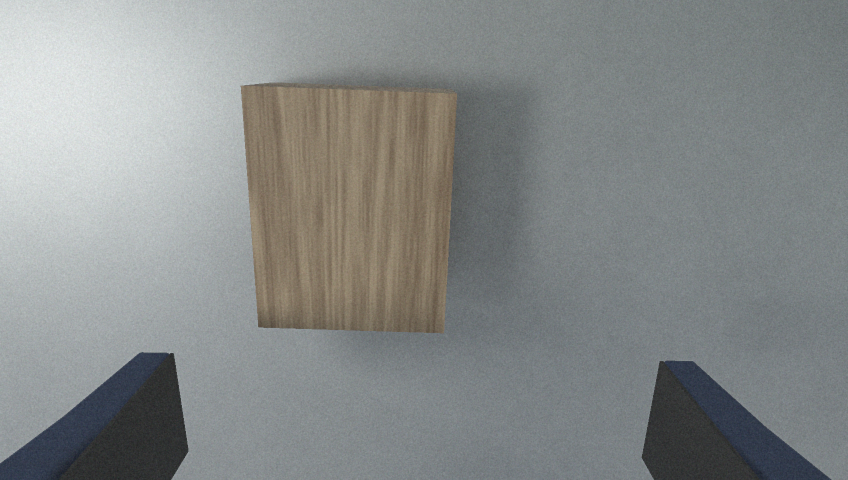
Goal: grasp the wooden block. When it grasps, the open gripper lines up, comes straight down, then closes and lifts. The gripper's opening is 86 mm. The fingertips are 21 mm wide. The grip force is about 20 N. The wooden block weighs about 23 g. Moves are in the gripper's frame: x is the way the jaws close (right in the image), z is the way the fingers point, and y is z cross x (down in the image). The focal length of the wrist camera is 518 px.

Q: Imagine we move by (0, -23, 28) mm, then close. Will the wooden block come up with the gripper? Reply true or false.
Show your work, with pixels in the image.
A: Open fingertips: (226, 237) and (615, 244)
Their height above the table: 8 mm
Way in: clear.
The fingers overlap it by 13 mm from their tips.
Width at the pads: 38 mm
Once gripped, the pads press on it head-on.
Weight: about 23 g
Center of mass: (356, 205), 9 mm horizontally from the middle of where it's gripped
The pads can hold that.
Answer: true

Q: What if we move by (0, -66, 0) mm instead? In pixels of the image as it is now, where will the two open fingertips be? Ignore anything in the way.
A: (122, 9) and (722, 22)

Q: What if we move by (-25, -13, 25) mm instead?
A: (110, 280) and (500, 286)
